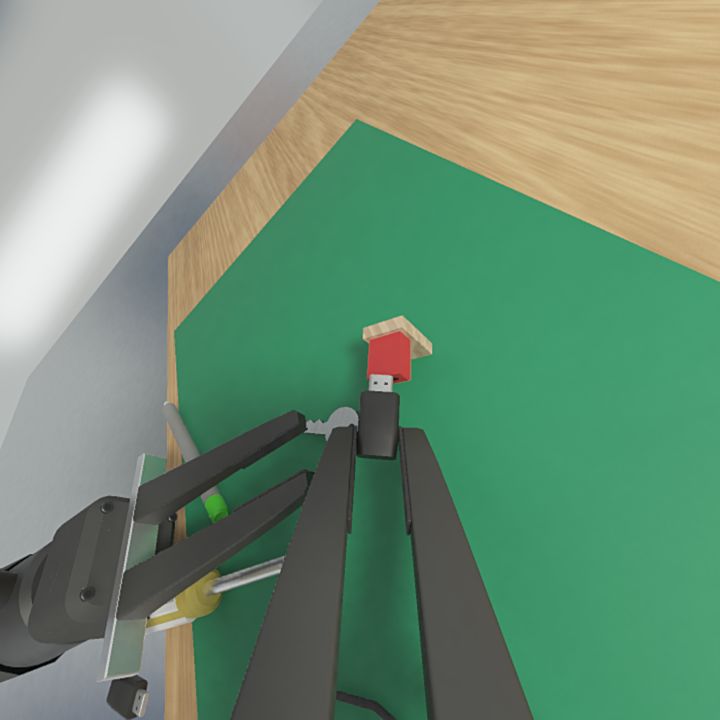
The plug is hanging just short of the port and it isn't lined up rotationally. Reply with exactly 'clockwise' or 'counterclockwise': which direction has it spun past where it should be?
clockwise

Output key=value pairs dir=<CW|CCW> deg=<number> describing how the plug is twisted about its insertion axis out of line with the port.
dir=CW deg=34.9

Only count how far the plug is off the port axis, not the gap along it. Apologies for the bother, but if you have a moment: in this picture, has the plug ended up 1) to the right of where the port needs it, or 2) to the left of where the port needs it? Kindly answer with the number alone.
2

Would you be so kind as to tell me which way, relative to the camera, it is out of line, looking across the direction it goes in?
Toward the camera
